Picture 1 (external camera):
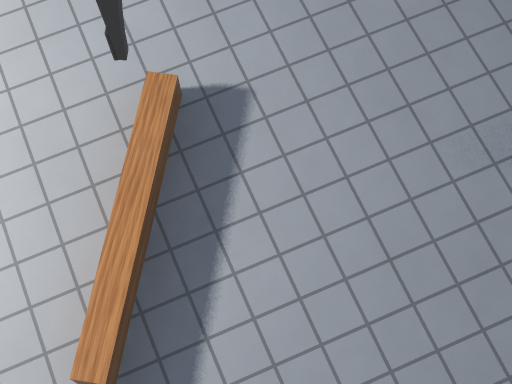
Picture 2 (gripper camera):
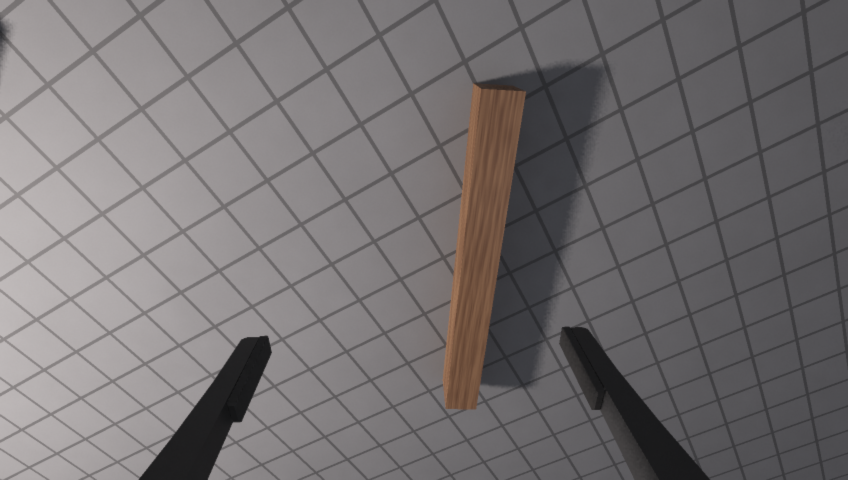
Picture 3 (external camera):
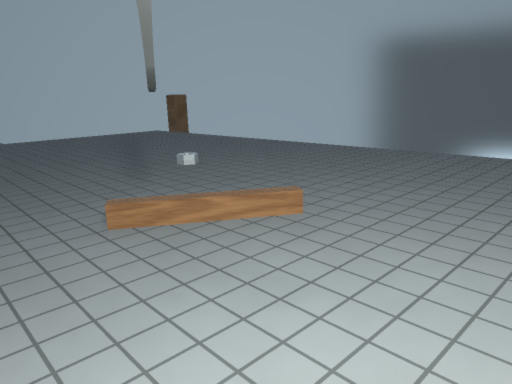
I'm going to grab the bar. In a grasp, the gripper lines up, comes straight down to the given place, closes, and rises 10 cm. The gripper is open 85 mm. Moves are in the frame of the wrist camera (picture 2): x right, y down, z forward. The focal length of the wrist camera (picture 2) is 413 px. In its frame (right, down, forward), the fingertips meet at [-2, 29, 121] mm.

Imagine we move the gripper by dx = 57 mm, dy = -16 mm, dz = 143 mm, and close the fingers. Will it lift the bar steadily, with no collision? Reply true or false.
true
